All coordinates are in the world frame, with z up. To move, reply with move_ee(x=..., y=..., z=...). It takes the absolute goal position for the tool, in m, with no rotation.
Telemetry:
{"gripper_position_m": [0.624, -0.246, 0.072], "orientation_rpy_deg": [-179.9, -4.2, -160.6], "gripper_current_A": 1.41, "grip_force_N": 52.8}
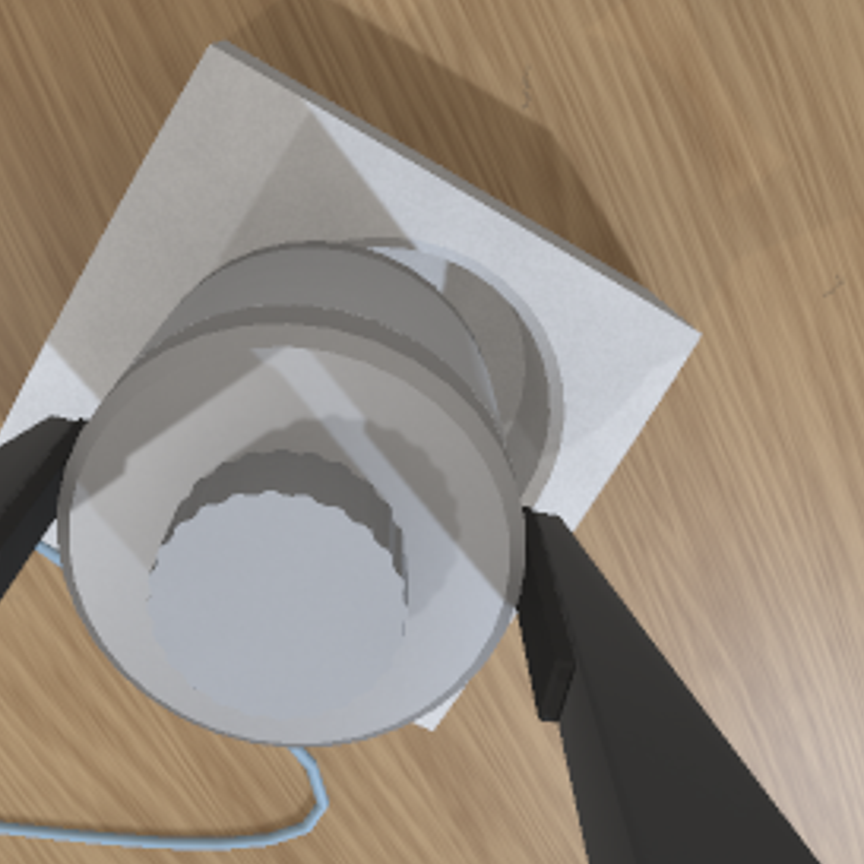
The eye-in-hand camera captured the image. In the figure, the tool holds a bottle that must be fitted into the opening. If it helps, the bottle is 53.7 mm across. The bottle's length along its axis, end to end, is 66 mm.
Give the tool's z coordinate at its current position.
0.072
